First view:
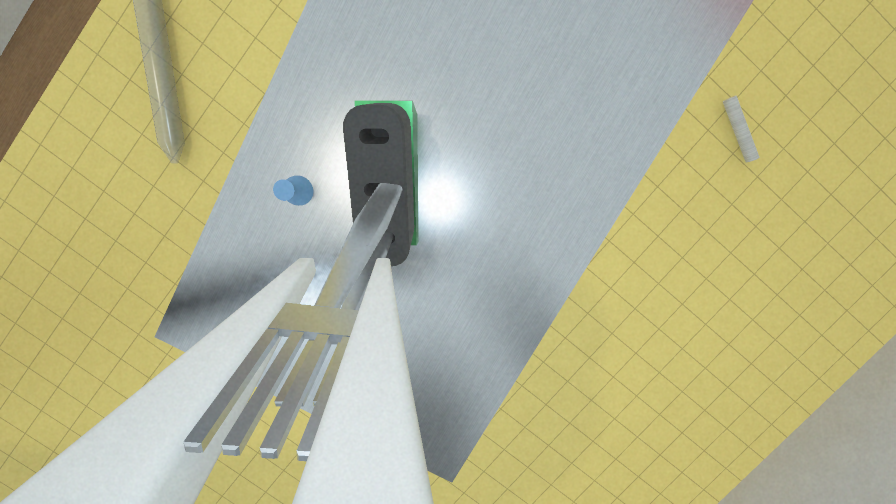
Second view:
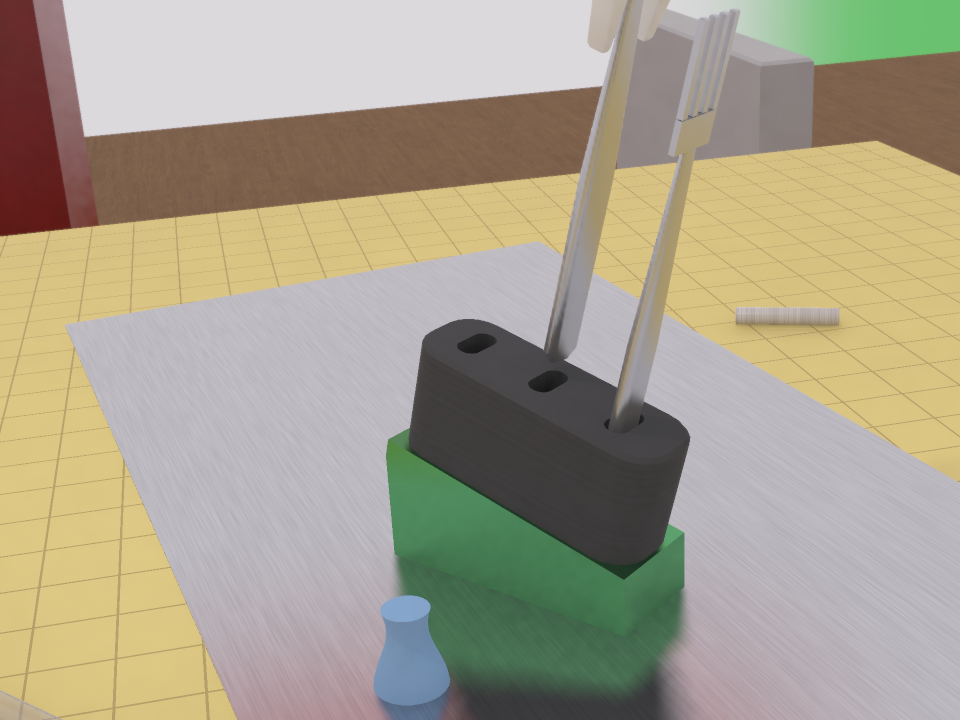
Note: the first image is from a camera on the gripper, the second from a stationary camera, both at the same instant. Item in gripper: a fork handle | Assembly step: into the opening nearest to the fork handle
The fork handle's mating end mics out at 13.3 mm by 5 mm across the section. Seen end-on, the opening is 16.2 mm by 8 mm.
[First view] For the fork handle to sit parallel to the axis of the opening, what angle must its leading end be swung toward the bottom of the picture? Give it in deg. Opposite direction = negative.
0
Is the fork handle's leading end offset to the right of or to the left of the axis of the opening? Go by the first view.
right
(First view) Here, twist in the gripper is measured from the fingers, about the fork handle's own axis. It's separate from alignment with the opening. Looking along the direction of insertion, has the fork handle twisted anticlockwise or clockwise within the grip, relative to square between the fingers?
clockwise
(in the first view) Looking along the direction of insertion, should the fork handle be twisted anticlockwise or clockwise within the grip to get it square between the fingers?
anticlockwise
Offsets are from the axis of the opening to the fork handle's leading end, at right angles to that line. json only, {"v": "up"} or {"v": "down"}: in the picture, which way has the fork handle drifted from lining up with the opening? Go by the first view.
{"v": "up"}
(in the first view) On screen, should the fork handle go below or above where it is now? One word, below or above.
below
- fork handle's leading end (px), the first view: (391, 186)
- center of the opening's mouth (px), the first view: (378, 190)
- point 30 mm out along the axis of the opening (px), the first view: (367, 204)
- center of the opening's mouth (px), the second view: (548, 381)
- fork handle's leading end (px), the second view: (558, 358)
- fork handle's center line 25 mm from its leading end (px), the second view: (572, 289)
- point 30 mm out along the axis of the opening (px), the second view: (564, 298)
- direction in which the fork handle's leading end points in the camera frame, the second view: [-0.15, 0.85, 0.50]
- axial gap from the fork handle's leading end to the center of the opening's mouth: 3.9 mm
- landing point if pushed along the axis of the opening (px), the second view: (555, 368)
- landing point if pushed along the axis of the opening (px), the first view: (392, 184)
